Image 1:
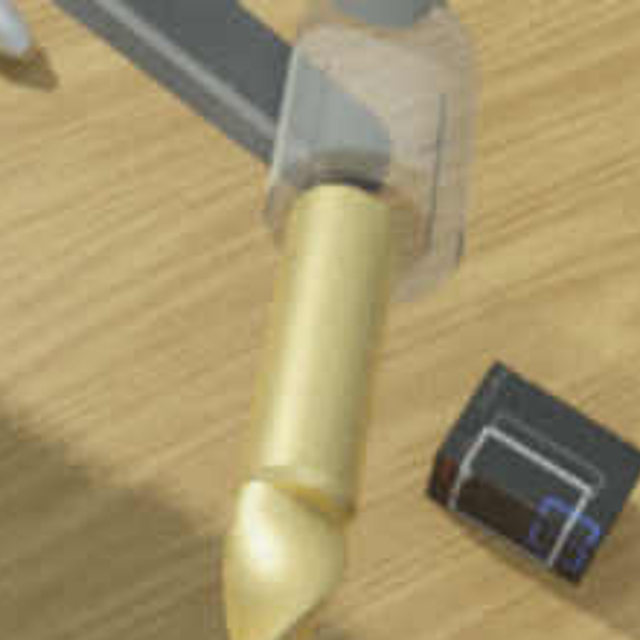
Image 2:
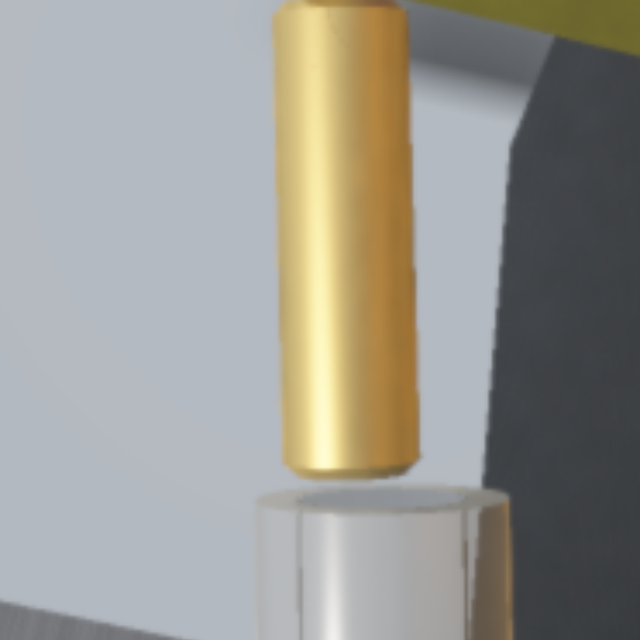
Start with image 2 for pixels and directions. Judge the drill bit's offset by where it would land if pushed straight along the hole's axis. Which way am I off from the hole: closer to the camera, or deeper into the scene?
Closer to the camera.

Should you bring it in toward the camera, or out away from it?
Out away from it

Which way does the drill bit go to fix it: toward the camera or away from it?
Away from the camera, 2.2 mm.

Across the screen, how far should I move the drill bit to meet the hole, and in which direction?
2.3 mm to the right
